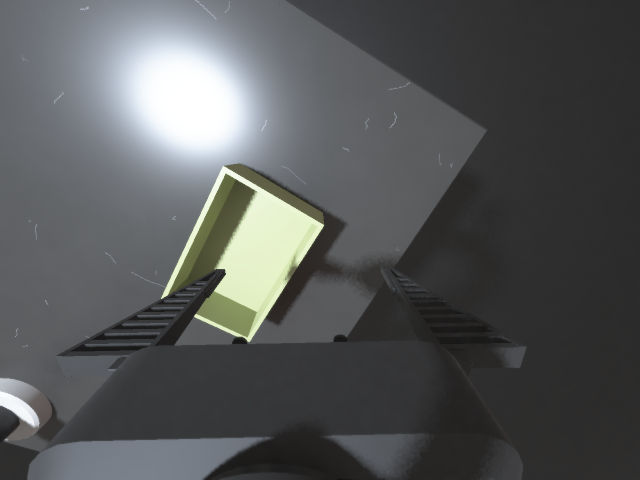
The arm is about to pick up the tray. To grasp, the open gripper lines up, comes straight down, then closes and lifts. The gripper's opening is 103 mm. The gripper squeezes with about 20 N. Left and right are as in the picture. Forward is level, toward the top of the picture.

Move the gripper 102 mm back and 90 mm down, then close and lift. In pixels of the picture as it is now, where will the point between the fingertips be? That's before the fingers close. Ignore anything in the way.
(309, 316)

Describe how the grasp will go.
A finger hits the tray on the way in.

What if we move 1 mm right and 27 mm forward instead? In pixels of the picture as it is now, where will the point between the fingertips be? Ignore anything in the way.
(303, 231)

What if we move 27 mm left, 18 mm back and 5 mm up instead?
(262, 298)

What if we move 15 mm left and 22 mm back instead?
(282, 298)
